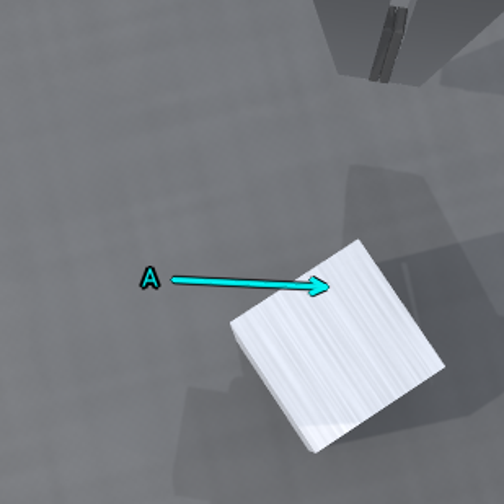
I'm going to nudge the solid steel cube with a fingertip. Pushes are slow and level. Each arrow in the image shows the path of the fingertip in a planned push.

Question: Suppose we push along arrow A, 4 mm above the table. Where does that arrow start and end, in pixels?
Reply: From [173, 279] to [325, 287]

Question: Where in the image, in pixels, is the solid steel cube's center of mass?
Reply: [331, 352]

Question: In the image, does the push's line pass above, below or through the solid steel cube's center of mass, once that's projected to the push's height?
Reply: Above it

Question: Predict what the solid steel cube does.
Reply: It slides, and turns clockwise by about 30° (seen from above).
